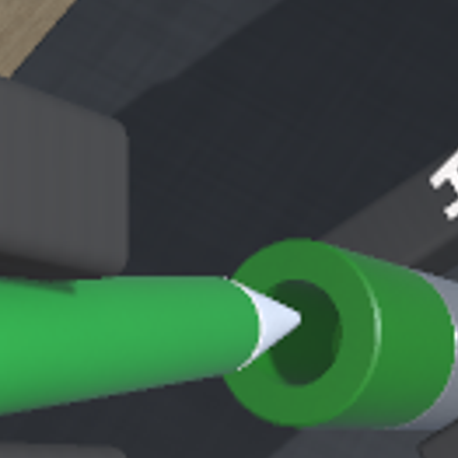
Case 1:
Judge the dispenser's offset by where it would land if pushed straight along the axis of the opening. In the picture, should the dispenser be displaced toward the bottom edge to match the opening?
Yes
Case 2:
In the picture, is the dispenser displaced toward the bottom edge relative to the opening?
No
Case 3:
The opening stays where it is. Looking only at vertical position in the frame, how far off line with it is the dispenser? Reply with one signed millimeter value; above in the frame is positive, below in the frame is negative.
+1 mm
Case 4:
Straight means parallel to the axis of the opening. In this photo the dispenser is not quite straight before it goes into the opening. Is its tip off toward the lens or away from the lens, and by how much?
Away from the lens, 10°
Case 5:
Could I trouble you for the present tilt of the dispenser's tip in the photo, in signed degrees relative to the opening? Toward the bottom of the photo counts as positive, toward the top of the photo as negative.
-5°
